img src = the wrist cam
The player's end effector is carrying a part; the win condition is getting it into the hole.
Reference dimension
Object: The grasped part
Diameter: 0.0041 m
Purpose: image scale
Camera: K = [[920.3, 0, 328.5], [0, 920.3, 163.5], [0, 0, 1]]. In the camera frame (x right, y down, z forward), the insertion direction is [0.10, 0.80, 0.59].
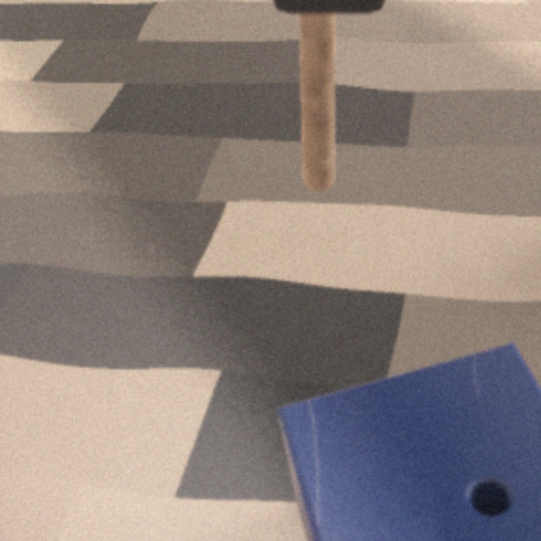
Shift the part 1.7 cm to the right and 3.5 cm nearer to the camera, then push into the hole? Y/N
No. Swing the part's upper end 6° to the left and 2° further from the camera, pivoting on its tip. Then make that move, and push it straight in.
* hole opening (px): [489, 496]
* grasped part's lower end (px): [318, 188]
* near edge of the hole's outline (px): [492, 514]
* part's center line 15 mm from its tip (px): [317, 93]
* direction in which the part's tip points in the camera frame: [0.00, 0.78, 0.63]
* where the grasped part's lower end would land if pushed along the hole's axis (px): [331, 284]
